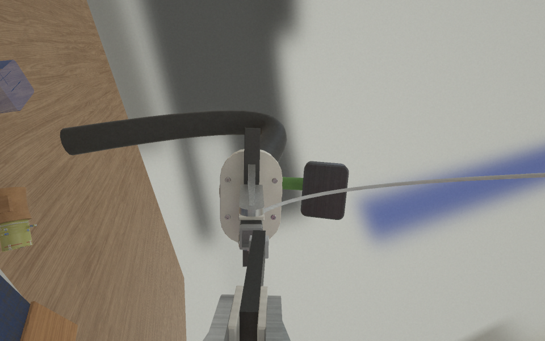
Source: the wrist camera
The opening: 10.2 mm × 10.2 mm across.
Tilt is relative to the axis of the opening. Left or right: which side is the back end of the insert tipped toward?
Left

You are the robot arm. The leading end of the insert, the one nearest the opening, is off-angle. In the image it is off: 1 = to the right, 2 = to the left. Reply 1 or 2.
1

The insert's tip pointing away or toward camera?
toward

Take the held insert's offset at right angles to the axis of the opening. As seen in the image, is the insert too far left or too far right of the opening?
Too far right

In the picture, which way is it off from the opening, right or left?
right

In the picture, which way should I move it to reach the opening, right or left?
left

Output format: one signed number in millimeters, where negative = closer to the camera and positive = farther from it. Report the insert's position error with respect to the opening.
-4

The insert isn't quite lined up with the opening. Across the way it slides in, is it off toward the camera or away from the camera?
toward

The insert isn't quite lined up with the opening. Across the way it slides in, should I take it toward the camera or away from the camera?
away
